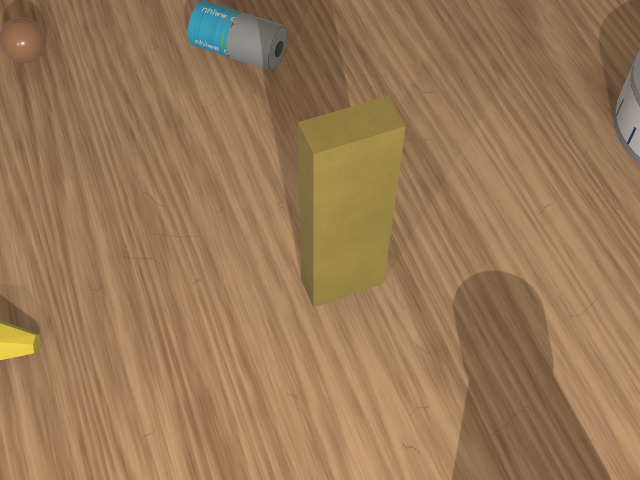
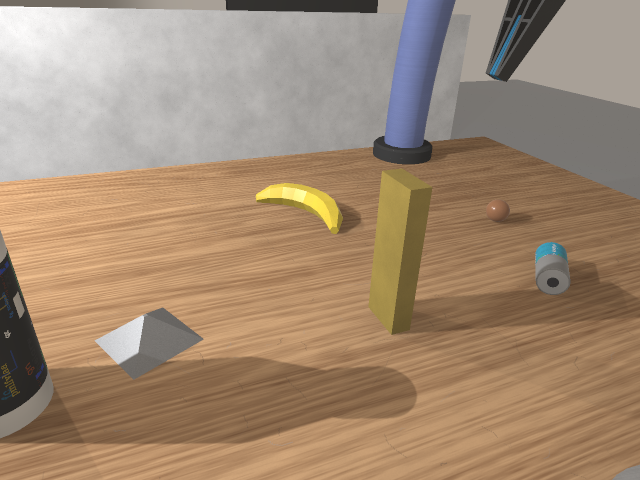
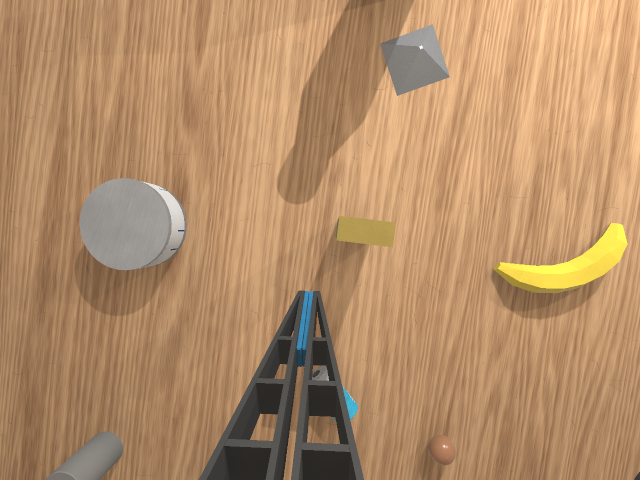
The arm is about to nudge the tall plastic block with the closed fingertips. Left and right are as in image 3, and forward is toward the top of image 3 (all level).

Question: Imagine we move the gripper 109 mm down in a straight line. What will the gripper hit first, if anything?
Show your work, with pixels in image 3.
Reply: Path of the gripper's tip: (309, 298) to (320, 267)
Height above the table: 181 mm to 73 mm
Nothing is in the way.
Answer: Nothing
